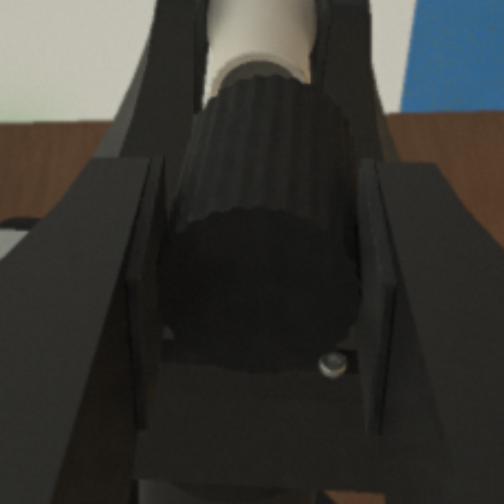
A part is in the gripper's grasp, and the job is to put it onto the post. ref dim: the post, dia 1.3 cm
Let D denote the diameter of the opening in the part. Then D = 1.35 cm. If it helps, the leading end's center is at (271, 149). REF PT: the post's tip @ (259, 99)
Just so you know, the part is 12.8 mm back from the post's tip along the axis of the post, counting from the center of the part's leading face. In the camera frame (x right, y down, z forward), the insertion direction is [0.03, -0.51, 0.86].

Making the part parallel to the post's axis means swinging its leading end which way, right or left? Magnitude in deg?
left, 3°
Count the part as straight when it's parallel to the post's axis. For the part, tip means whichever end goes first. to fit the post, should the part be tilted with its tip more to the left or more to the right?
left
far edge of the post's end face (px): (259, 144)
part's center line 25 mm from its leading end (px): (258, 279)
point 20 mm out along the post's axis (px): (257, 181)
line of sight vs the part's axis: 29°
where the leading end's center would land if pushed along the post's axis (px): (271, 100)
